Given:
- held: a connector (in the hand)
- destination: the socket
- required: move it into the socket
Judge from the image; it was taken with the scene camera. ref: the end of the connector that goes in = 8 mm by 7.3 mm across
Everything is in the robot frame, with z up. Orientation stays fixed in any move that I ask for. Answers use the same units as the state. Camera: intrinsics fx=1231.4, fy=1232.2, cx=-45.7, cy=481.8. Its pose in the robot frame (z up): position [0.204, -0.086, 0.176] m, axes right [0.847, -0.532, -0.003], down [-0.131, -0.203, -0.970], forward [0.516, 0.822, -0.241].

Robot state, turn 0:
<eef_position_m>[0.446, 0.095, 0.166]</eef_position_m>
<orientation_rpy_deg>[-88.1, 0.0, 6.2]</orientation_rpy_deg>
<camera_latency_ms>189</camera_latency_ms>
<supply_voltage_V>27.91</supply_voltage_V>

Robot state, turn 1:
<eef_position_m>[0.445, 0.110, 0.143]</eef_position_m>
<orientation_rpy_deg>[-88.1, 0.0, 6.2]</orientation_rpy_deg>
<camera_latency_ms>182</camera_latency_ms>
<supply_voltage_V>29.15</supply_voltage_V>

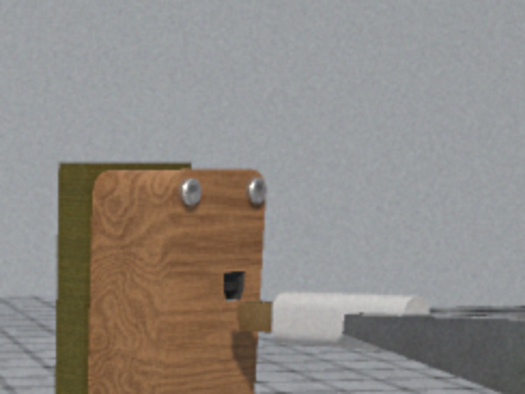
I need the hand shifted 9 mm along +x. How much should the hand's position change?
[0.009, 0.000, 0.000]
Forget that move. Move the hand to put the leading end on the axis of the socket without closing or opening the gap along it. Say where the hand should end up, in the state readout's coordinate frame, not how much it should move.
[0.449, 0.110, 0.150]
